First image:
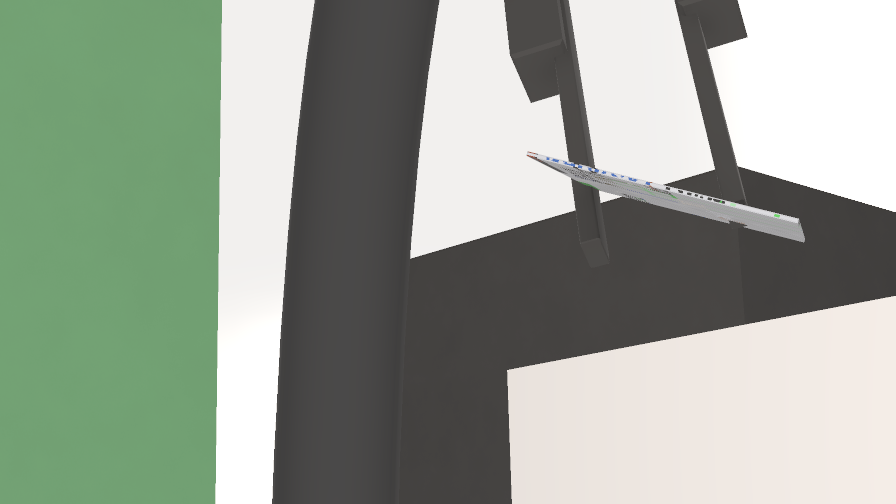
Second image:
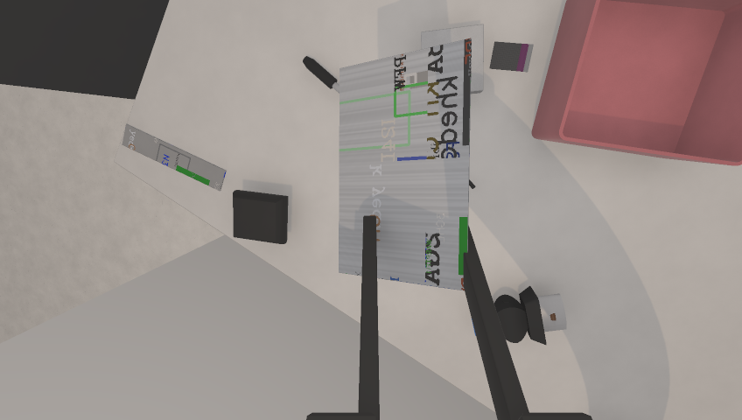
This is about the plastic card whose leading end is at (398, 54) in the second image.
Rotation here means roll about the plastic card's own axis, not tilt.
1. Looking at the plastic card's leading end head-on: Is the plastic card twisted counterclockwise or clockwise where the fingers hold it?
clockwise

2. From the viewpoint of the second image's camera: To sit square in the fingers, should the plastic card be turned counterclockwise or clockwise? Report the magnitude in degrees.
clockwise, 30.1 degrees
